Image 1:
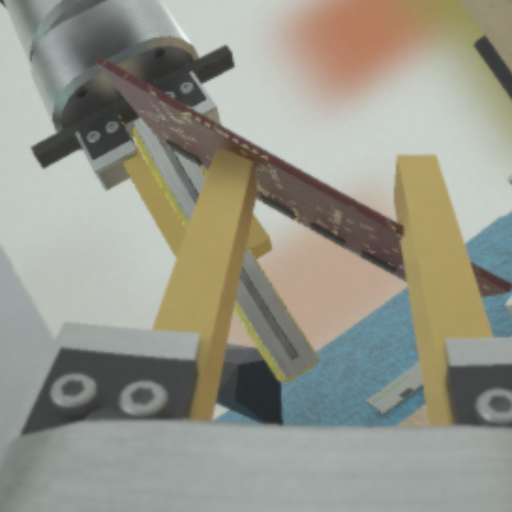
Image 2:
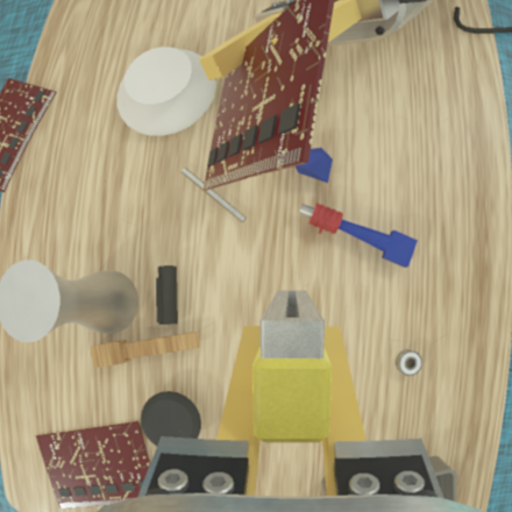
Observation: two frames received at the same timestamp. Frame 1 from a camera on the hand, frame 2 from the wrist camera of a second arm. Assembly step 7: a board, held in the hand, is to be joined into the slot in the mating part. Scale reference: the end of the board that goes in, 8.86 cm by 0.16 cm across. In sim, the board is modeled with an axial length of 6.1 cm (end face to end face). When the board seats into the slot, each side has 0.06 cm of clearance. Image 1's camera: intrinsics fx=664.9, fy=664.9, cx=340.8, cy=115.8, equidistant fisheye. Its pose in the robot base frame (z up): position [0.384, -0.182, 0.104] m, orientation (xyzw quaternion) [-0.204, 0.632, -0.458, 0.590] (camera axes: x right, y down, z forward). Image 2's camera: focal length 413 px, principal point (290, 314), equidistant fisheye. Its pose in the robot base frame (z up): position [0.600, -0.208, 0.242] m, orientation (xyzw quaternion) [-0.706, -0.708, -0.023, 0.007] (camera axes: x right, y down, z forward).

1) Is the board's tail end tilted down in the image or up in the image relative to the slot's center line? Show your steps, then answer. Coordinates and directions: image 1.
Leading end at (302, 221)
50 mm back along its center line: (295, 183)
If it were straight, that would be at (330, 169)
The difference has a component of 14.7 px down in the image
At about 4.94 px/mm, that's 14.7 / 4.94 = 3.0 mm
Its tail end leans asin(3.0 / 50) = 3° that way, so its leading end points up in the image
Final answer: down
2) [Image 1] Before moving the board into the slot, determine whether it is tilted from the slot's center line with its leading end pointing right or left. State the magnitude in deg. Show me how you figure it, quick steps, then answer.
Leading end at (302, 221)
50 mm back along its center line: (295, 183)
If it were straight, that would be at (330, 169)
The difference has a component of 35.1 px left
At about 5.11 px/mm, that's 35.1 / 5.11 = 6.9 mm
Its tail end leans asin(6.9 / 50) = 8° that way, so its leading end points right
Final answer: 8° right
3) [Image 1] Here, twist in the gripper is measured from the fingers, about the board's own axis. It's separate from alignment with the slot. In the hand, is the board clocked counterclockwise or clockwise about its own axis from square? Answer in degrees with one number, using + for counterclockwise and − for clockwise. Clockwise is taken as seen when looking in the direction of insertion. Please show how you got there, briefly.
Across its leading end, its midline runs from (171, 146) to (441, 297)
Square in the fingers, that would run from (148, 215) to (458, 224)
So it's rolled about 28° clockwise
Final answer: -28
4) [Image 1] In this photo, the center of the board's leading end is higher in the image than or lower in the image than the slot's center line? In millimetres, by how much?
1.5 mm lower
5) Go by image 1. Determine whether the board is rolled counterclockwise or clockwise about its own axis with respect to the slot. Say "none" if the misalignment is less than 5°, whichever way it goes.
counterclockwise
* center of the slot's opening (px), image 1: (220, 239)
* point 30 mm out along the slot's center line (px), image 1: (220, 219)
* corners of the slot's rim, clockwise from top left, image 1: (152, 129), (159, 125), (297, 353), (290, 357)
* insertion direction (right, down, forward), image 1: [-0.17, 0.36, 0.92]
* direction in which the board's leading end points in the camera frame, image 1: [-0.03, 0.30, 0.95]
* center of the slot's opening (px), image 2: (292, 299)
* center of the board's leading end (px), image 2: (240, 179)
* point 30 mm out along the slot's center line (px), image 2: (292, 200)
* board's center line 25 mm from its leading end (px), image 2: (252, 111)
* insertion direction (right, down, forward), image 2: [-0.01, 0.99, 0.11]
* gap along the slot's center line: 39.2 mm
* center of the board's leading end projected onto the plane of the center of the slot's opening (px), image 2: (239, 295)
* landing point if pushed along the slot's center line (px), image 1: (288, 246)
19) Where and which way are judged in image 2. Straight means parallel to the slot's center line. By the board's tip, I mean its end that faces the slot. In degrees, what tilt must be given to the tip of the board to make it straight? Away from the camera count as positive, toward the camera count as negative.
-2°
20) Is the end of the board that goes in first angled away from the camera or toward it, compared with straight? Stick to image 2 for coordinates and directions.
away
